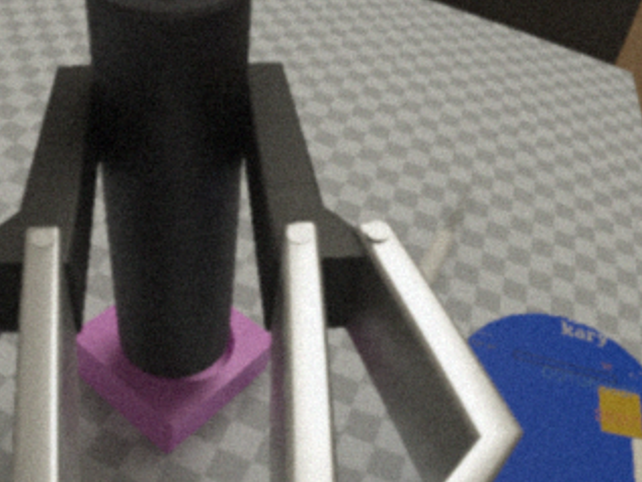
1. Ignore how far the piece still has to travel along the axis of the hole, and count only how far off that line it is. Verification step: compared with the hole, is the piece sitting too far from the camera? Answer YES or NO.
NO
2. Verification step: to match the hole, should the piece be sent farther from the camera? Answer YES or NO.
YES
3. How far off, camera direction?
7.3 mm too close to the camera.
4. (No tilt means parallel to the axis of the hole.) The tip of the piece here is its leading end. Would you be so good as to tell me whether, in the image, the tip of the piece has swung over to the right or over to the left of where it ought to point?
It has swung 7° over to the right.
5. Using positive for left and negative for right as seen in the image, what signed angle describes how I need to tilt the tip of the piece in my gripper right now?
7°
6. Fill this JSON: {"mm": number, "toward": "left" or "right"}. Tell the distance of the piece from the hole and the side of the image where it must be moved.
{"mm": 1.9, "toward": "right"}
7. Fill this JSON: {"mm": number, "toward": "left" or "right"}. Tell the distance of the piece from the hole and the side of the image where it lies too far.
{"mm": 1.9, "toward": "left"}
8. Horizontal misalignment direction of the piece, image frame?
left
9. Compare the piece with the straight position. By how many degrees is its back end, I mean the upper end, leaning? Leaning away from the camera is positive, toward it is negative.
-4°
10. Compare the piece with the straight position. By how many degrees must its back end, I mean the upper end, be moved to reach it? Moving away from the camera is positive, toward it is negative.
+4°
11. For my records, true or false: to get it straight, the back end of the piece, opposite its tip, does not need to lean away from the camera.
False
